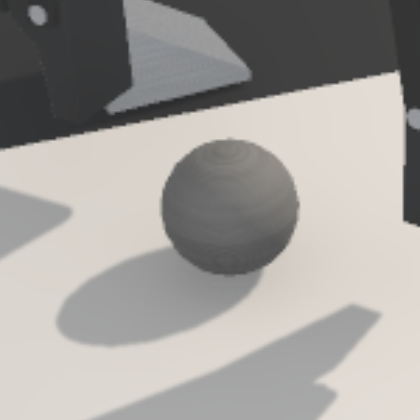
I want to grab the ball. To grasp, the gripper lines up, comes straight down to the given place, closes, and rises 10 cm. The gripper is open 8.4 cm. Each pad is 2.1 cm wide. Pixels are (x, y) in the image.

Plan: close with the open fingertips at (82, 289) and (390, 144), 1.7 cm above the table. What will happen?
It's held firmly, and lifts cleanly.
